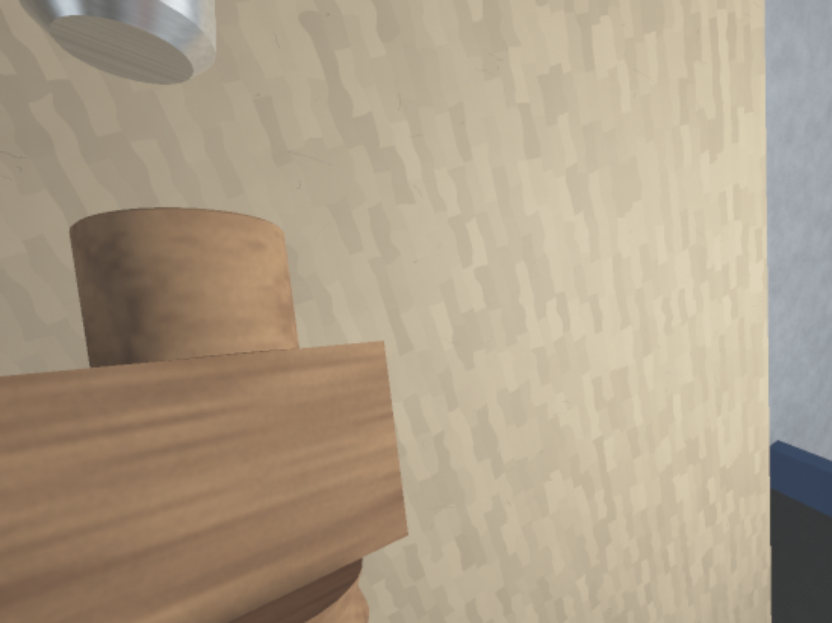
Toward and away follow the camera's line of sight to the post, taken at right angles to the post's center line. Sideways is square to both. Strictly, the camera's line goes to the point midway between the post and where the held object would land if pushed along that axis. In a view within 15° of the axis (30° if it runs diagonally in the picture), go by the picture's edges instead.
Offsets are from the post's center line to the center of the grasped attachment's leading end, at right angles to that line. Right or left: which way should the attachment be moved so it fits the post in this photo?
left

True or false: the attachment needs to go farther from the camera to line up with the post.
False

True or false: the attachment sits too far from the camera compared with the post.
True

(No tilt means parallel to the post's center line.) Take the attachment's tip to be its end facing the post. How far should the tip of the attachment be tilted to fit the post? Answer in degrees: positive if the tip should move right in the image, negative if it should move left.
+6°

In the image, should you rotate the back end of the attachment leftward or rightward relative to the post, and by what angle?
Leftward, 6°

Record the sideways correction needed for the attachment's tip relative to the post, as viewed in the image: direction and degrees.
Right, 6°

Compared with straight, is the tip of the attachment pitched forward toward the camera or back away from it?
The tip is pitched back away from the camera.
